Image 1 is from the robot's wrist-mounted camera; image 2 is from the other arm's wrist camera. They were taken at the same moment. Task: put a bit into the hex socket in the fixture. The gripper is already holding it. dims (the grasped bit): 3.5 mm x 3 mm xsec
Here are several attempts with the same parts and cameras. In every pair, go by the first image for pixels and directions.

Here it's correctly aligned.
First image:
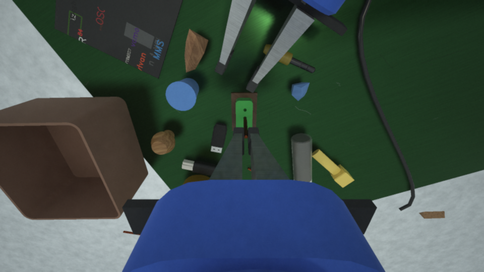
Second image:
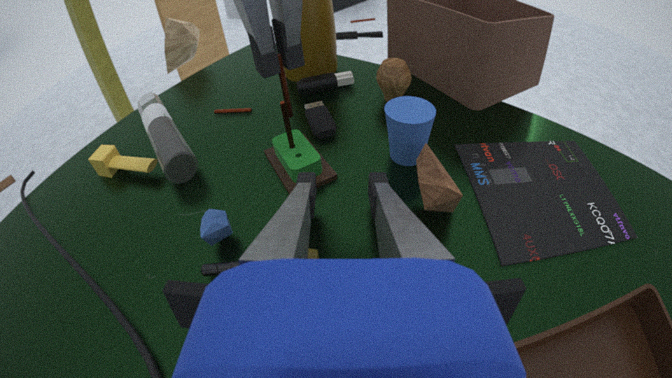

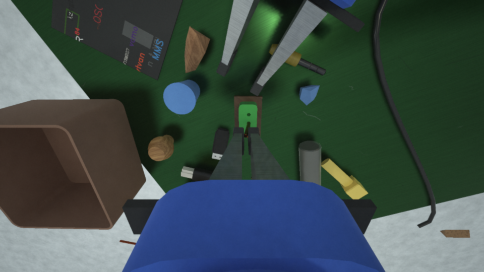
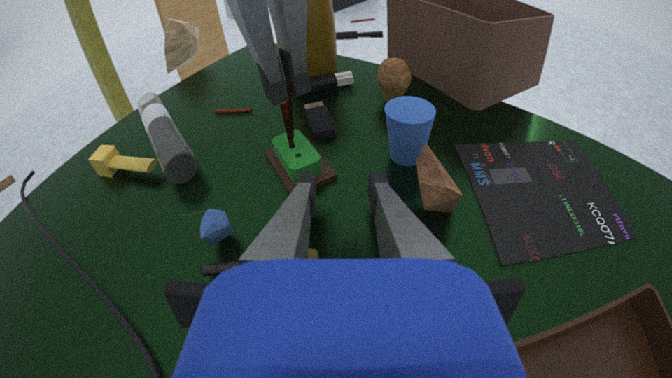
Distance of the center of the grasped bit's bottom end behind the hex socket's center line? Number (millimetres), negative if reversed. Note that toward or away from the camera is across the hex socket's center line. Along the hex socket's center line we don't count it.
5.2
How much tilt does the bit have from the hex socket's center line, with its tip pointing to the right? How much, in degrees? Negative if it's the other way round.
5
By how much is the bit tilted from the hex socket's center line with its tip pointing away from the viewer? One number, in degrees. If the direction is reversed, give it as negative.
5
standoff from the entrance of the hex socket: 10.3 mm

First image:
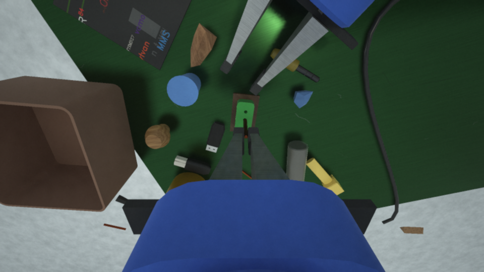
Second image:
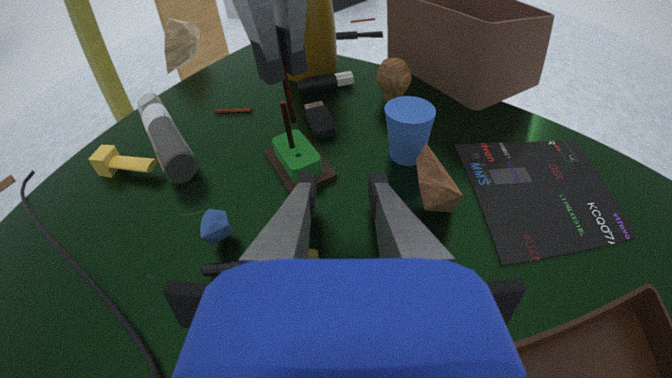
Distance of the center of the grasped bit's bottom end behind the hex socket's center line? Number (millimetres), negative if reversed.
-0.9
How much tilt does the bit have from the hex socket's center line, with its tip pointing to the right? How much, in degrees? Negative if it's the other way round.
0
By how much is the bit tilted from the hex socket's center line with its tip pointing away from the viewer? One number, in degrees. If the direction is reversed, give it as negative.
0
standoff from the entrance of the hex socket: 23.9 mm
